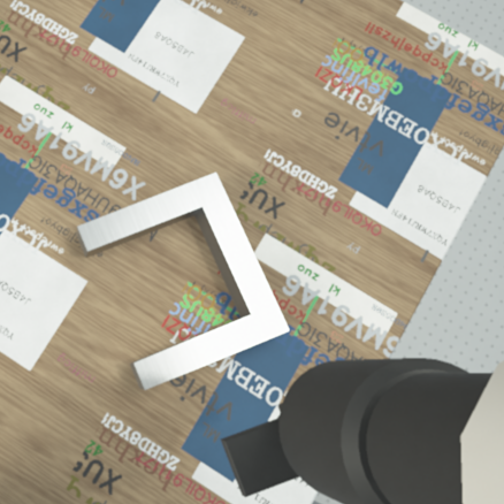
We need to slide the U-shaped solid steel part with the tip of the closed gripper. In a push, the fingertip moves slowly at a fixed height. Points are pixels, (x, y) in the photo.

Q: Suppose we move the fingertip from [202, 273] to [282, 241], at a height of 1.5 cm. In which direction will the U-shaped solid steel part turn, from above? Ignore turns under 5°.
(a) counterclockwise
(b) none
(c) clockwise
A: b

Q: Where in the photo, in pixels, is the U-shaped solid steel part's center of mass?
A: [193, 274]
